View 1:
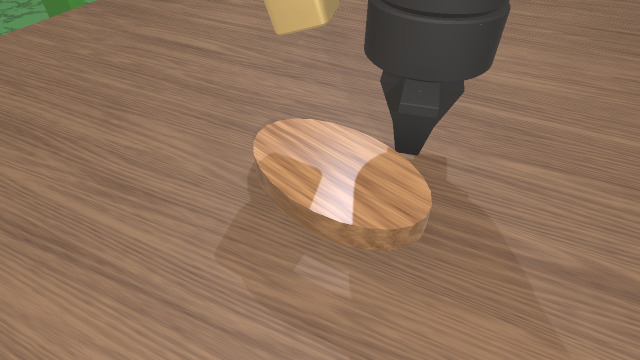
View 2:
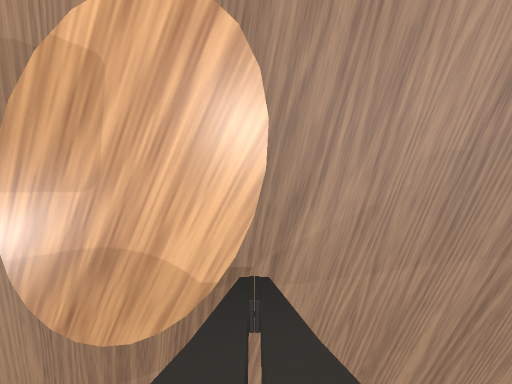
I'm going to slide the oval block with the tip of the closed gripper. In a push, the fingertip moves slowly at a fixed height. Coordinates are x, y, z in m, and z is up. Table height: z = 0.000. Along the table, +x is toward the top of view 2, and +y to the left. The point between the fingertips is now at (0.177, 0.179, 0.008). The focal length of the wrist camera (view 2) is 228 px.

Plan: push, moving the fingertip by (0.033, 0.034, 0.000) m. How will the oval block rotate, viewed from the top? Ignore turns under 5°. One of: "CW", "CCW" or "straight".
straight
